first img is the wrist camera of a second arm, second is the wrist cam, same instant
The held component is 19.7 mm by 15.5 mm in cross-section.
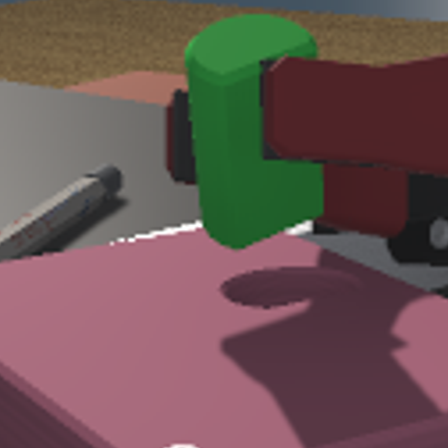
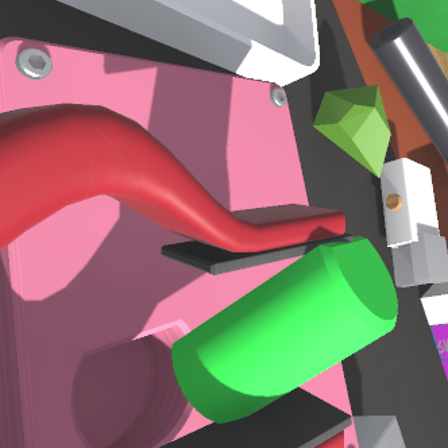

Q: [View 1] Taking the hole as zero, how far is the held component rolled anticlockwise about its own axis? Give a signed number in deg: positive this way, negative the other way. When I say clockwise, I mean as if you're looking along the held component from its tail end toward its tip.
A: 1
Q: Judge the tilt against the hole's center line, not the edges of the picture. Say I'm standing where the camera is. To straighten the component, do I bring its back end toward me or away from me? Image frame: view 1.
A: Away
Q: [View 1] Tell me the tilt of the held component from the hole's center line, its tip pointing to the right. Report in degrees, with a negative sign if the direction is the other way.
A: 2
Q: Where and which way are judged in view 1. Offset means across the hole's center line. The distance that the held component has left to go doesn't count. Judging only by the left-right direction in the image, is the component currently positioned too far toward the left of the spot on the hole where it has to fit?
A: Yes
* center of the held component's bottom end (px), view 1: (262, 220)
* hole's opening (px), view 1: (292, 287)
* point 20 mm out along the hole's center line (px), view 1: (288, 167)
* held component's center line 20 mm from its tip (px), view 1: (255, 115)
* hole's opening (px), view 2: (143, 380)
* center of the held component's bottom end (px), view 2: (213, 364)
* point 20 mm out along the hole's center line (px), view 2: (221, 374)
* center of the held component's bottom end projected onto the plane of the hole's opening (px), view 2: (168, 369)
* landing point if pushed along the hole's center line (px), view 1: (265, 292)
